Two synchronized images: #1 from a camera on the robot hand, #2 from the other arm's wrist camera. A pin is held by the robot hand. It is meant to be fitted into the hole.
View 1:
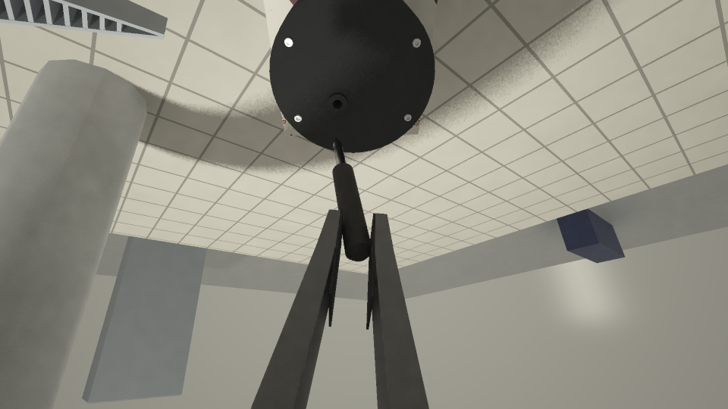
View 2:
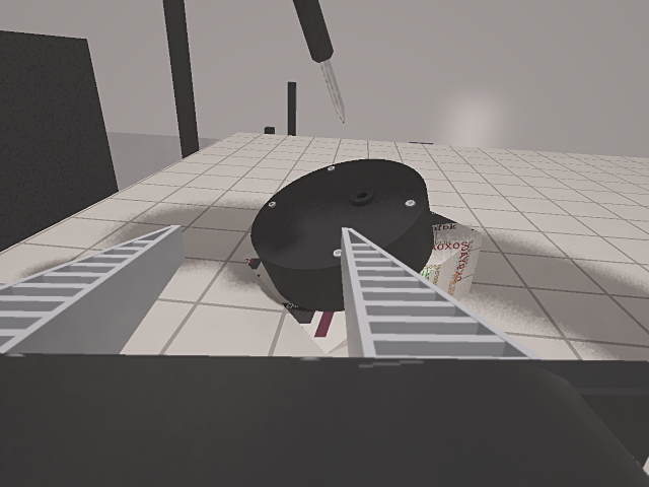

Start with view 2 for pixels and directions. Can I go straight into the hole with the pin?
Not yet. Swing the pin's tail end 2° right and 6° to the near side, pivoting on its leading end. Shift the pin 1 mm left. Then guide it straight in.
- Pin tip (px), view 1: (336, 138)
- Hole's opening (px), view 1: (337, 104)
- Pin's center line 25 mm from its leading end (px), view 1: (341, 163)
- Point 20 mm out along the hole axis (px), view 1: (337, 118)
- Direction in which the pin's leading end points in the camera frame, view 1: [-0.17, -0.66, 0.73]
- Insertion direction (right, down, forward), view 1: [-0.06, -0.66, 0.75]
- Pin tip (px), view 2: (344, 123)
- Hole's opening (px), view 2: (361, 194)
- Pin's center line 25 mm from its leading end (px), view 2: (327, 71)
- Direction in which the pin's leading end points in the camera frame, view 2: [0.33, 0.80, 0.51]
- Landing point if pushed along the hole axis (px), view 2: (363, 194)
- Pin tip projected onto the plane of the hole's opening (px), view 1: (336, 106)
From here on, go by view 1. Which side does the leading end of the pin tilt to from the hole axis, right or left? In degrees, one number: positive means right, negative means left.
-6
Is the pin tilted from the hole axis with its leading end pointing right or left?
Left
